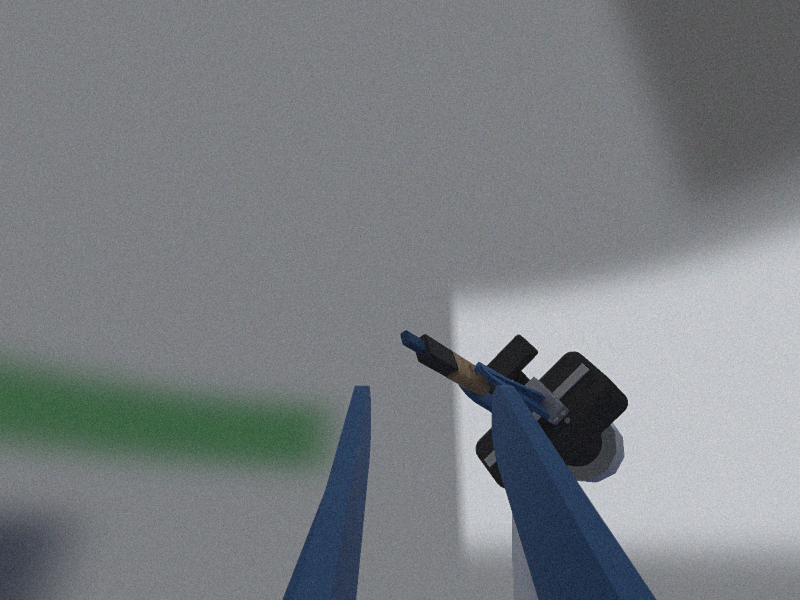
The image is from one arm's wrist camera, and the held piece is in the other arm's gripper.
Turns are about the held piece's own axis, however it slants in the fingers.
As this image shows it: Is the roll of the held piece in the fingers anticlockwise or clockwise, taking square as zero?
Clockwise

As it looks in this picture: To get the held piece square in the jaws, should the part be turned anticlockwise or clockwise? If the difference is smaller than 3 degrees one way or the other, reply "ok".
Anticlockwise
